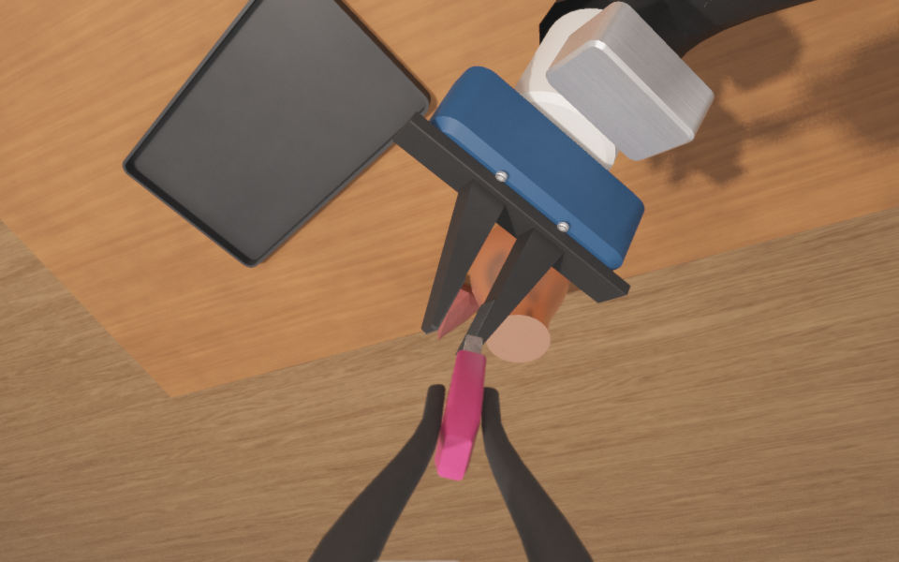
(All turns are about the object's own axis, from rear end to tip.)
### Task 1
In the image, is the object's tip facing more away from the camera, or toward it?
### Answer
Away

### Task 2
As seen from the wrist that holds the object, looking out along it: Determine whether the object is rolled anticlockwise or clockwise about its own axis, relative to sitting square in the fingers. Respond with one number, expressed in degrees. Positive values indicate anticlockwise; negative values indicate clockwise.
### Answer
-9.6

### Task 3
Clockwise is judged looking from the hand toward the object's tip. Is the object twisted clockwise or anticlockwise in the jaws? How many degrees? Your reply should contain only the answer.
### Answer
9.6 deg clockwise

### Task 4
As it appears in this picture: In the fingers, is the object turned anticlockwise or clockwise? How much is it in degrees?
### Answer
9.6 deg clockwise

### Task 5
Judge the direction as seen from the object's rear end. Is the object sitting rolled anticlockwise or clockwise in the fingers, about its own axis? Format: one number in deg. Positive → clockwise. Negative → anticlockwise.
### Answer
+9.6
